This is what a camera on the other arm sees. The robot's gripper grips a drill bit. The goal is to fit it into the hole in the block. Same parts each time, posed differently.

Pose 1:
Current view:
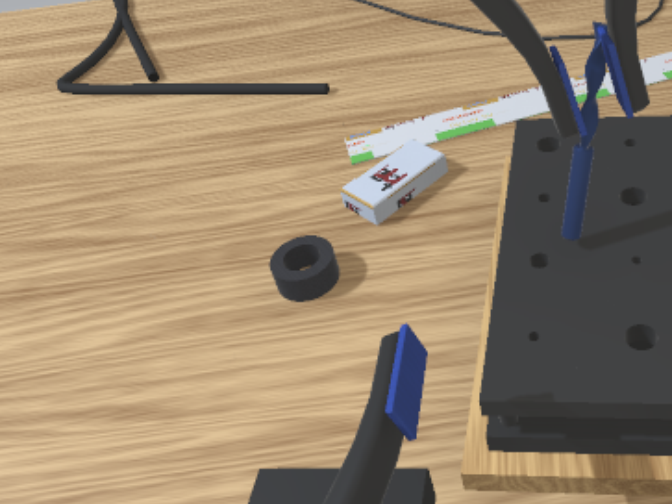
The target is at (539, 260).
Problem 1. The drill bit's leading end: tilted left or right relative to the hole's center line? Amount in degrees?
left, 11 deg
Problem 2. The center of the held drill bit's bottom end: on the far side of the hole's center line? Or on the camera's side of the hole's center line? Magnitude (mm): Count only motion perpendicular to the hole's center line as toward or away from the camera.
far side, 5 mm
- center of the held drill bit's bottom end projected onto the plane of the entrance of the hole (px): (571, 246)

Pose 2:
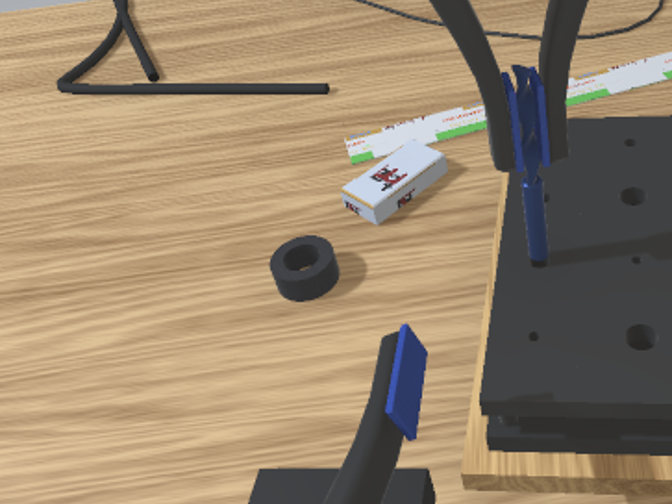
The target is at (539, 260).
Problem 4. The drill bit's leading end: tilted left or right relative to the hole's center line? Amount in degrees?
0 deg
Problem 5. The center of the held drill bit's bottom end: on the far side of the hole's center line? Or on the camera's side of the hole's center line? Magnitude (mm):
0 mm
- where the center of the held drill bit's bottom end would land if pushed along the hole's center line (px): (539, 260)

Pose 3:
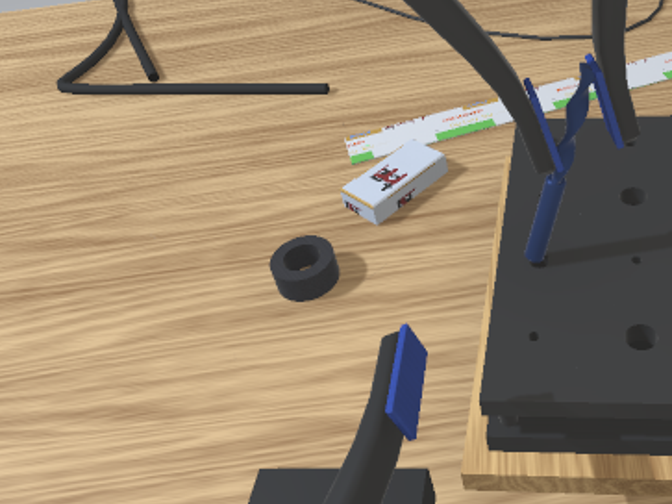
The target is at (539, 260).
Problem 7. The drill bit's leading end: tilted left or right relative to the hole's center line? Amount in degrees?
left, 17 deg
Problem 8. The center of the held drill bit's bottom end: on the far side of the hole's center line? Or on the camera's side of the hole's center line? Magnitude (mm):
0 mm
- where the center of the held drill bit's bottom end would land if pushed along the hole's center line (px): (534, 261)
